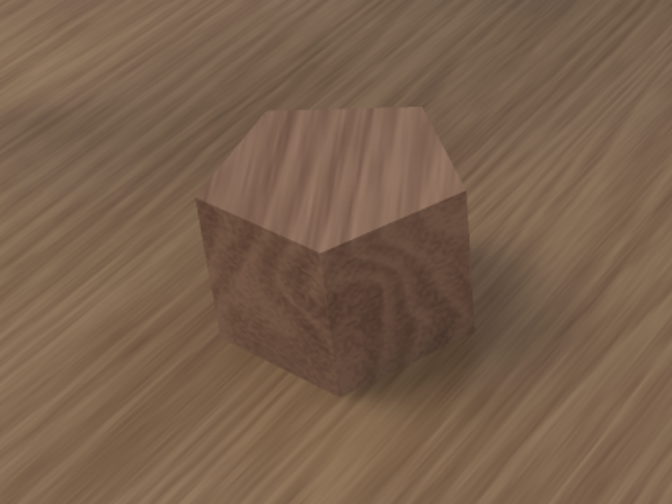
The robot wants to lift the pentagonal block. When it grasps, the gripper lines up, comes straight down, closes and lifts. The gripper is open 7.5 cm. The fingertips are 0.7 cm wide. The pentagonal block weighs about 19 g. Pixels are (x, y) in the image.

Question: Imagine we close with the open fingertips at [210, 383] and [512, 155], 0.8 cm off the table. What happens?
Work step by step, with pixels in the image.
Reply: Way in: clear.
The fingers overlap it by 2.0 cm from their tips.
Width at the pads: 3.9 cm
Once gripped, the pads press on it head-on.
Weight: about 19 g
Center of mass: [342, 241], 0.3 cm horizontally from the middle of where it's gripped
The pads can hold that.
Answer: It's held firmly, and lifts cleanly.
